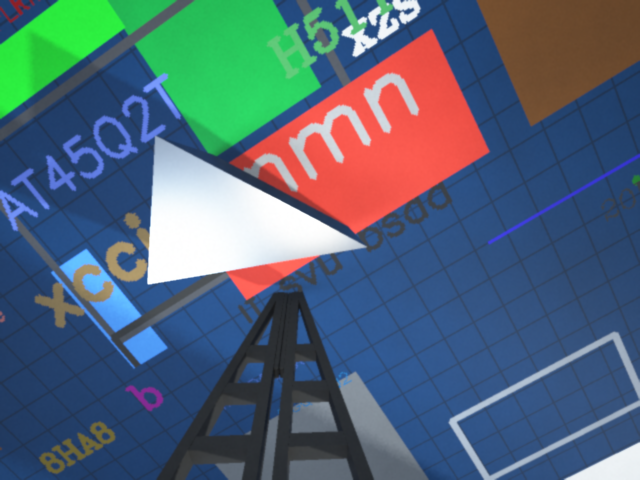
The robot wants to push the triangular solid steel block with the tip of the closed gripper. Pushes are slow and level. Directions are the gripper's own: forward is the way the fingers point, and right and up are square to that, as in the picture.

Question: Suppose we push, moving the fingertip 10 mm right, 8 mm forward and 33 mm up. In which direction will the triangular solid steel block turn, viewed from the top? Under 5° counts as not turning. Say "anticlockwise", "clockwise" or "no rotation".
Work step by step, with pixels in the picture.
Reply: The push goes from (288, 296) to (312, 210).
In the picture, it goes mostly up.
The center of mass is at (243, 216). Projected to the push's height, it's at (252, 212).
The push's line passes right of the center of mass.
Pushing up, right of the center of mass, turns it counterclockwise.
Answer: anticlockwise
